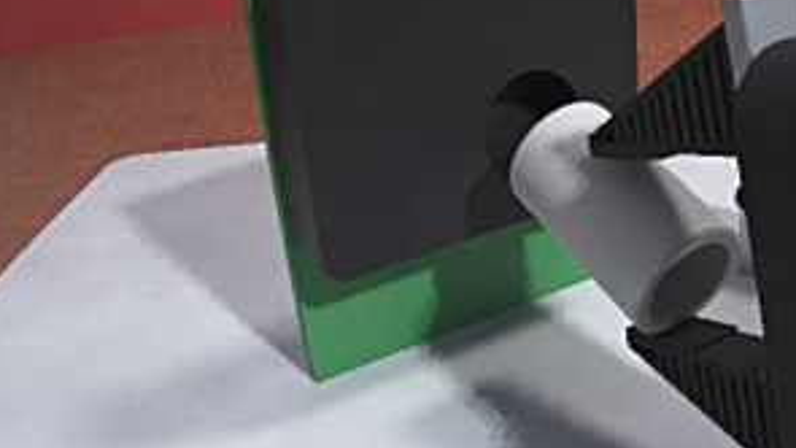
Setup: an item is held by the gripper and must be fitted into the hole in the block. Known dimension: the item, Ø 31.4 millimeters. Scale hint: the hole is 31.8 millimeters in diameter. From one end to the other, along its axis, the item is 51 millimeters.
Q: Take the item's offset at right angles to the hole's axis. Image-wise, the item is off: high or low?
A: Low

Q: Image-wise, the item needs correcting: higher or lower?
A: Higher

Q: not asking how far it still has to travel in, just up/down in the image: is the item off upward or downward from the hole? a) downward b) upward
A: a

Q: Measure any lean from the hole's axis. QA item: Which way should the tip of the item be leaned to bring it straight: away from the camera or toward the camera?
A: The tip should be leaned 12° away from the camera.

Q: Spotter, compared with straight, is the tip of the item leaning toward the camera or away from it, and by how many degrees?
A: Toward the camera, 12°

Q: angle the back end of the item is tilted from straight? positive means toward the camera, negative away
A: -12°

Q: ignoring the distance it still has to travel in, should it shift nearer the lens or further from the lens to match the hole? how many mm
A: further from the lens, 6 mm

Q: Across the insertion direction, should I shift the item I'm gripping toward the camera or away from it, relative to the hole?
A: I should shift it away from the camera.

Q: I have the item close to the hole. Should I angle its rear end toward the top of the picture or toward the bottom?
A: Top

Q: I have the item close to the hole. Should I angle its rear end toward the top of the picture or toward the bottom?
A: Top
